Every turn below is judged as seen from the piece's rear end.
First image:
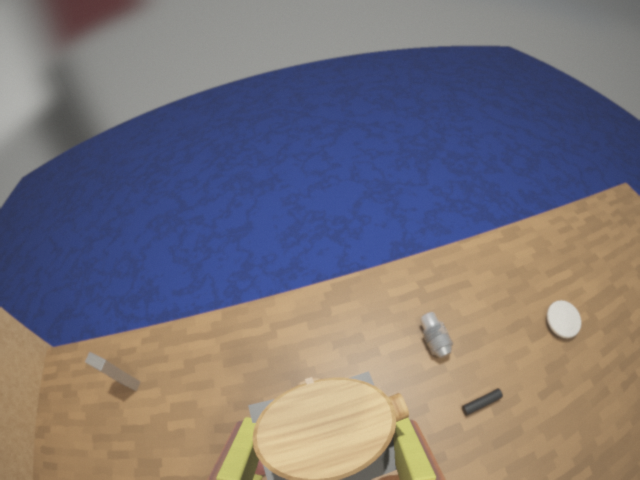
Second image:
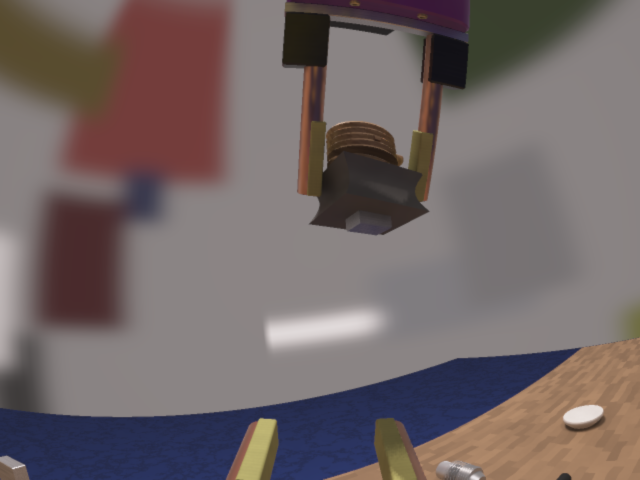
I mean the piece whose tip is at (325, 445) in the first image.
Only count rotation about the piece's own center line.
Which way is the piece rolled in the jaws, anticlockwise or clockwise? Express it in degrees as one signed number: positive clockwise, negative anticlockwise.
-18

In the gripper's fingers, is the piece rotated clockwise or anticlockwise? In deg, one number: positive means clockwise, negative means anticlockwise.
-18
